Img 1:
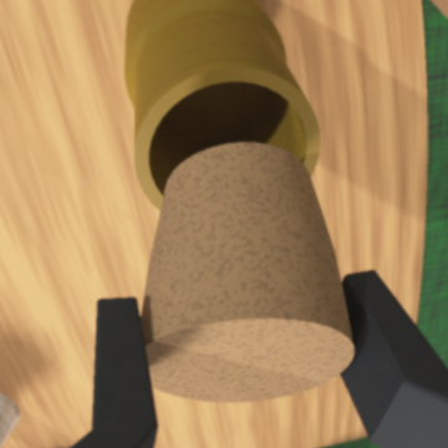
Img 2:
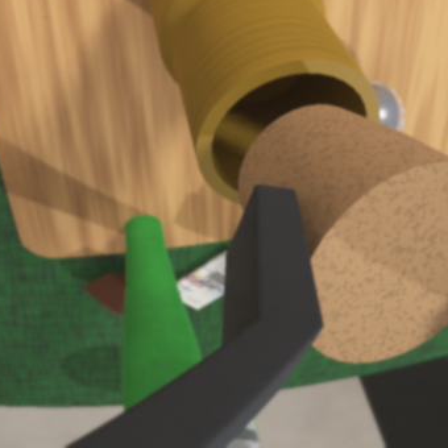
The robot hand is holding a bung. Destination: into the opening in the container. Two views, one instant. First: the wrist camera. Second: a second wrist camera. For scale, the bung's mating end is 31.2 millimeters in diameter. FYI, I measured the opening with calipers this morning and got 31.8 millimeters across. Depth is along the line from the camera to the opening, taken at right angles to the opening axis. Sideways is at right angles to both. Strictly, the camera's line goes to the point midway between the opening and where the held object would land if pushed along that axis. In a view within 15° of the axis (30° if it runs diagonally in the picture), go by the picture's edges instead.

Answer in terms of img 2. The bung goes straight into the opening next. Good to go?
Not yet. Tilt the bung's tail end 12.2° left and 12.7° away from the camera, pivoting on its leading end. Shift the bung 1.2 mm away from the camera. Then slide it straight in.
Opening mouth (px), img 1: x=228, y=155
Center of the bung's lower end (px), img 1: x=238, y=193
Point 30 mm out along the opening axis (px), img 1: x=252, y=253
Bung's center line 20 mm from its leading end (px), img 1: x=242, y=288
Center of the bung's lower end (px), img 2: x=308, y=174
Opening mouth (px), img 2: x=291, y=140
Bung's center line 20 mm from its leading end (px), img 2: x=361, y=225
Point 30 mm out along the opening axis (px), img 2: x=341, y=254
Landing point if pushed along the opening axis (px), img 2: x=291, y=135
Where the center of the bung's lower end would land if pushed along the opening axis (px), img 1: x=230, y=160

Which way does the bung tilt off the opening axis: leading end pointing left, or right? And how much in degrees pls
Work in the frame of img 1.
7.8° right
